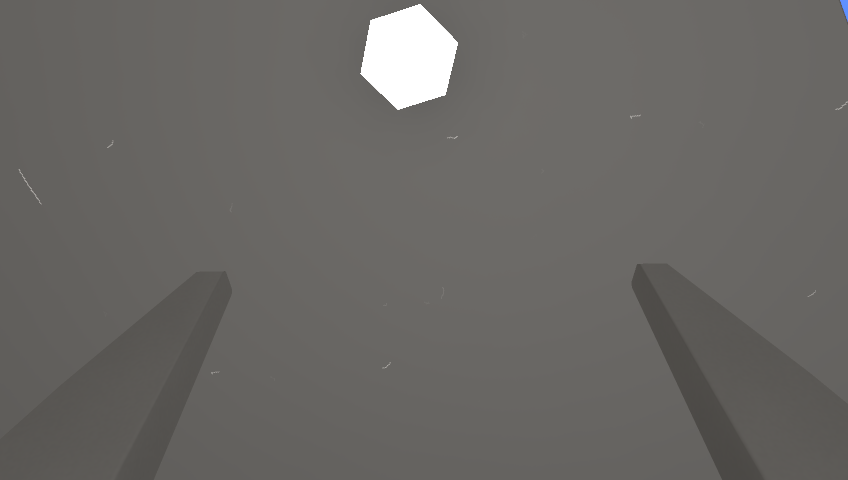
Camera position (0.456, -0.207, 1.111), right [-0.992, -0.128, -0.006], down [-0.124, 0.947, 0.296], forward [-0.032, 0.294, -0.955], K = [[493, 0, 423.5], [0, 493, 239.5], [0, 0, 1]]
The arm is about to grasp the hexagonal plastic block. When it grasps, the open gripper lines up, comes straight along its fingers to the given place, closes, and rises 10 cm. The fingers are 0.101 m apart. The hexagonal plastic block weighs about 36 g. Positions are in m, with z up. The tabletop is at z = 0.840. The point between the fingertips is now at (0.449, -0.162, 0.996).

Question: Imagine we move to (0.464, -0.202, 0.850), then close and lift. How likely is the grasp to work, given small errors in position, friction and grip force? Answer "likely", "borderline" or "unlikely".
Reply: borderline

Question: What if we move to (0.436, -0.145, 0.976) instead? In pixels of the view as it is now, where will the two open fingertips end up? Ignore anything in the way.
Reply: (296, 314) and (635, 308)

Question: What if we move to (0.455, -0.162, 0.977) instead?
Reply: (233, 253) and (585, 246)
